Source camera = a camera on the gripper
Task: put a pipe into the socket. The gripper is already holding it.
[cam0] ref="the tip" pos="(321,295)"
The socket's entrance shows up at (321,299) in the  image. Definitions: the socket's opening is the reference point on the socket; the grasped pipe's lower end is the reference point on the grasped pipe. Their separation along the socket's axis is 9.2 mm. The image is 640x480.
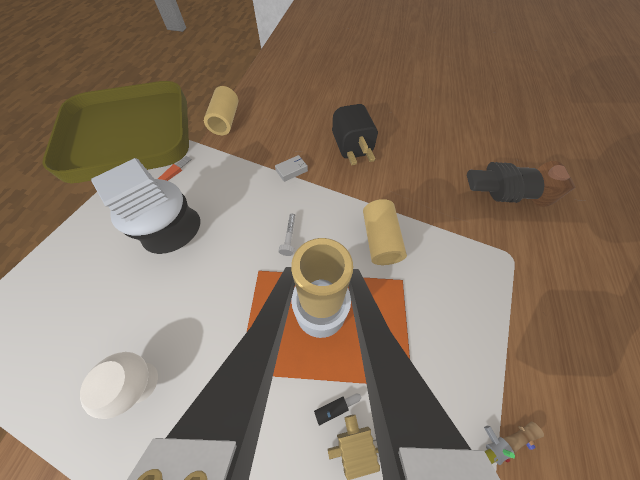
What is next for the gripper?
It's lined up and straight, so push it straight in.

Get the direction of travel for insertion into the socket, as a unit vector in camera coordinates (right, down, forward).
[0.00, 0.47, 0.88]

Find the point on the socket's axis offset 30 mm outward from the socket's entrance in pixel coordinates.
(321,286)

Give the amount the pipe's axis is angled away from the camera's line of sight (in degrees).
16 degrees

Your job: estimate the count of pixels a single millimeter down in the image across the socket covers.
1.4

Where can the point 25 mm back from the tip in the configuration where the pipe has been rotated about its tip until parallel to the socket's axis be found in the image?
(321,283)
